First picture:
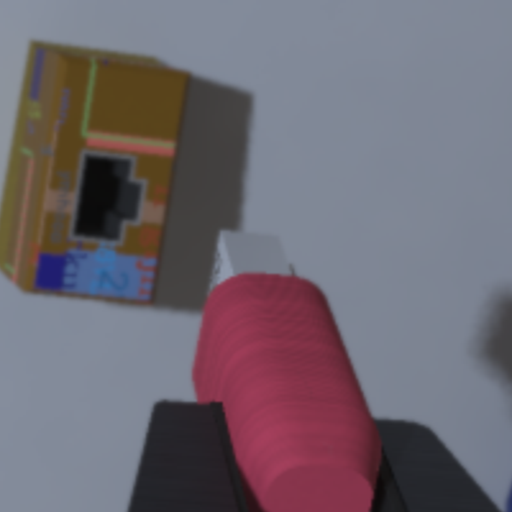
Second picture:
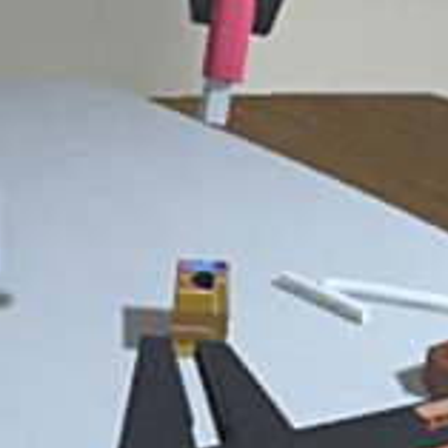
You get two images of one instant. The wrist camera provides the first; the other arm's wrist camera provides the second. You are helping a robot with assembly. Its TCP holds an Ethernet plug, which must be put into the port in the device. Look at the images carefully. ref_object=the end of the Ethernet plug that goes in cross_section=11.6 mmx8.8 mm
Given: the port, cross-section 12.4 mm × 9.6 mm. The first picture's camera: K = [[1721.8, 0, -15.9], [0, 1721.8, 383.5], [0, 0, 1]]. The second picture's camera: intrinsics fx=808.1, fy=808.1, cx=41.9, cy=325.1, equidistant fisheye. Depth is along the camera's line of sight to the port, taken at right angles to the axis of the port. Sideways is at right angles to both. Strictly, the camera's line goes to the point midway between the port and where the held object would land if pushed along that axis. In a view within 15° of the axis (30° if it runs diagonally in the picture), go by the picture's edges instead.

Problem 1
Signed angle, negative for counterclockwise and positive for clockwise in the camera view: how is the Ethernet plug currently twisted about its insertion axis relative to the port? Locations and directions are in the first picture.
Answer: -4°
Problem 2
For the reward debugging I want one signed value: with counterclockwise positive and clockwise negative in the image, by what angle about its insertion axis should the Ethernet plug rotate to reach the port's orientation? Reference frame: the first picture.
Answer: -4°
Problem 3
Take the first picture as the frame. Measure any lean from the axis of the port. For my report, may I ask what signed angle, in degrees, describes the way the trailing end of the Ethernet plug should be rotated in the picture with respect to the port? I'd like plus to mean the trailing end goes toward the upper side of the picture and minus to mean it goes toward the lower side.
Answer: +19°
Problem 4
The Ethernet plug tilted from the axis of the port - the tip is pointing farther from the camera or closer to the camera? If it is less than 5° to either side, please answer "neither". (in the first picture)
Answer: neither
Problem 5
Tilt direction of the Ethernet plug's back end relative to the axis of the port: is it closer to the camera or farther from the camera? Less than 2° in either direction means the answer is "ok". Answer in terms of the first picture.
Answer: ok
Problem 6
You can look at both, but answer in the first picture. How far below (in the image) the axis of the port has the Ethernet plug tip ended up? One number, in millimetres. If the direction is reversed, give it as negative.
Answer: 0.2
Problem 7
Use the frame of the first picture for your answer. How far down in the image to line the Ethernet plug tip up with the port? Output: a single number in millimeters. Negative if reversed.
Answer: -0.2
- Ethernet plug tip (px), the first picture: (240, 277)
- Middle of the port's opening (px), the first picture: (102, 197)
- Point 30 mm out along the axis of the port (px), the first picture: (160, 230)
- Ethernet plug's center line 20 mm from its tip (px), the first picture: (266, 364)
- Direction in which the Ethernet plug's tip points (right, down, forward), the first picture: [-0.01, -0.51, 0.86]
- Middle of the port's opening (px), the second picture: (204, 280)
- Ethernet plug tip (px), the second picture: (213, 123)
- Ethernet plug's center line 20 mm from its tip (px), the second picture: (223, 65)
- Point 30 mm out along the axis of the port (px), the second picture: (209, 208)
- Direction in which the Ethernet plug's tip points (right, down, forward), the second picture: [-0.14, 0.93, 0.33]
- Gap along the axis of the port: 62.8 mm
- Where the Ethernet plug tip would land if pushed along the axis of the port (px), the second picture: (205, 280)
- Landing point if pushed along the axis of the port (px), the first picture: (100, 198)
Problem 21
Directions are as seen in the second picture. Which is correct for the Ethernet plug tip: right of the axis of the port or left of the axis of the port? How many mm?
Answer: 0.3 mm right
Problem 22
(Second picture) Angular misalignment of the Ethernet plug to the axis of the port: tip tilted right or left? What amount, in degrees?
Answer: 8° left
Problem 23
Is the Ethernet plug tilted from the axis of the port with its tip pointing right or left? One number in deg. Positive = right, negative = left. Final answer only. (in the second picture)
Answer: -8
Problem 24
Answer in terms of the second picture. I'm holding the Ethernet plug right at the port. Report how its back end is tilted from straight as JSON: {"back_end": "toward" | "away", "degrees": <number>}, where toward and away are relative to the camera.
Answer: {"back_end": "away", "degrees": 18}
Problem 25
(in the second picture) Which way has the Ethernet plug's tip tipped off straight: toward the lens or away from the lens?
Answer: Toward the lens, by 18°.
